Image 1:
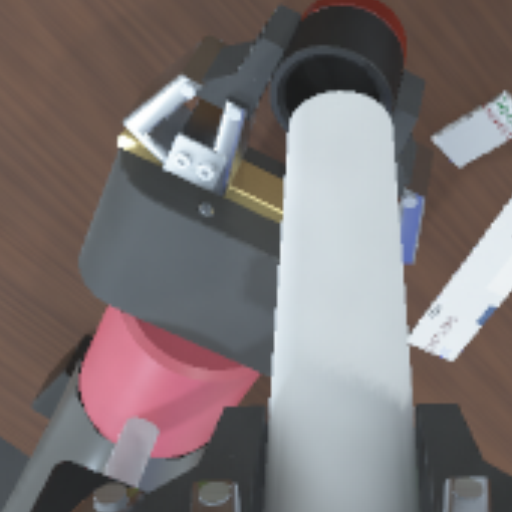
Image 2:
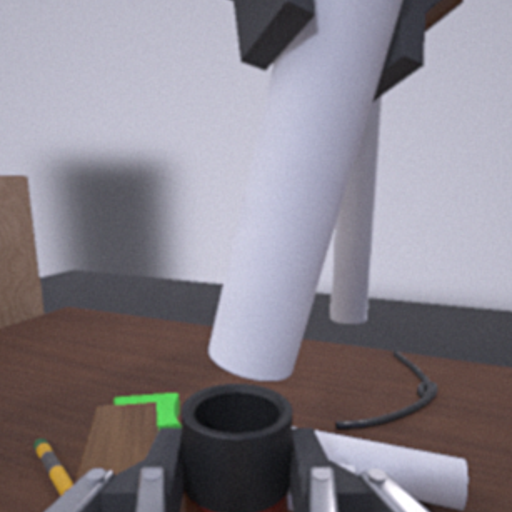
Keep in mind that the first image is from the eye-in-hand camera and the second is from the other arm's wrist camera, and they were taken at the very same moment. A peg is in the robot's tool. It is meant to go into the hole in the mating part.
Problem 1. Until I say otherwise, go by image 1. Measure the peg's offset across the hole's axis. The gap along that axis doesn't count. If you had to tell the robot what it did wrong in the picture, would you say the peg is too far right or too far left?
I'd say it's too far right.
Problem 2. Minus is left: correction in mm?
-5.0 mm
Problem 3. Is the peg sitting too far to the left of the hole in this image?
No
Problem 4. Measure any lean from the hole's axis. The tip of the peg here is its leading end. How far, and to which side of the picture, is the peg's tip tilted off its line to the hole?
12° to the left
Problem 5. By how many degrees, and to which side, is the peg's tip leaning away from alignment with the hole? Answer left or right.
12 degrees, left
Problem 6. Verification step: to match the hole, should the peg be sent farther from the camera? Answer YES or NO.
YES
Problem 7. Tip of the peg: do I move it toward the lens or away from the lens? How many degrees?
Away from the lens, 6°
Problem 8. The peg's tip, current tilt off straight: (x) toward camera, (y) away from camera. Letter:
x
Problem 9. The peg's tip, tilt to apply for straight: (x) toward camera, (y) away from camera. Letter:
y
